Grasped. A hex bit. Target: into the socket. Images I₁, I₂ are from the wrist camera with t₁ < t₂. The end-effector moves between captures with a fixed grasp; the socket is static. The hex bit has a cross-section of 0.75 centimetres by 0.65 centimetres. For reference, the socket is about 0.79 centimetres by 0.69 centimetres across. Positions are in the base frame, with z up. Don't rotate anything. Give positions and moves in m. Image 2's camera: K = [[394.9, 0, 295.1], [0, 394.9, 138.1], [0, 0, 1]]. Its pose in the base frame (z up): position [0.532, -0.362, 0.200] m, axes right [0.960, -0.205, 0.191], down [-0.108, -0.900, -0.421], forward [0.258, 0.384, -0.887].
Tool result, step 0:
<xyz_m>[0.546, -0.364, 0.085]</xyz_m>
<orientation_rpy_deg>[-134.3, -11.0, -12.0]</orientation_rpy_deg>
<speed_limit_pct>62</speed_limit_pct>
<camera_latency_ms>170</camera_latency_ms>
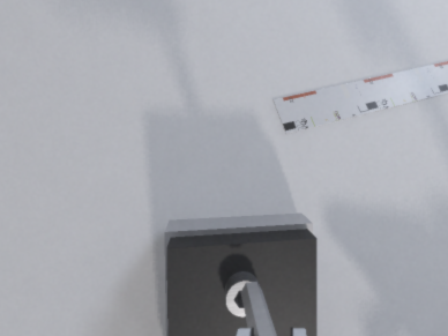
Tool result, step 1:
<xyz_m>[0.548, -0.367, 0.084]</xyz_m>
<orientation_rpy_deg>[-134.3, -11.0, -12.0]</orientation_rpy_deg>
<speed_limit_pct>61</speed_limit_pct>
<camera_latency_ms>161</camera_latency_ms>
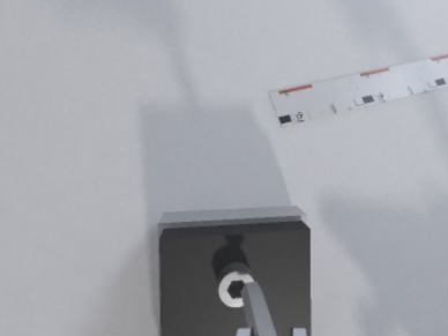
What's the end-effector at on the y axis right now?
-0.367
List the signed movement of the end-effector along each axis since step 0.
[0.002, -0.003, -0.001]
